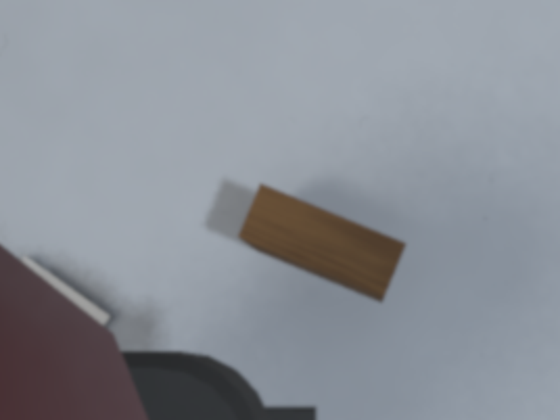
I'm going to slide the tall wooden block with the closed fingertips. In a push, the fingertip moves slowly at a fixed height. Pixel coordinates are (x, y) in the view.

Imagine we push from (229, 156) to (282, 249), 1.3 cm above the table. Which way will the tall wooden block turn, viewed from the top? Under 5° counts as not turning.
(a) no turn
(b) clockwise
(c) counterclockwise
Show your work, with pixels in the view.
In the view, it goes mostly down.
The center of mass is at (325, 247). Projected to the push's height, it's at (327, 251).
The push's line passes left of the center of mass.
Pushing down, left of the center of mass, turns it counterclockwise.
Answer: c
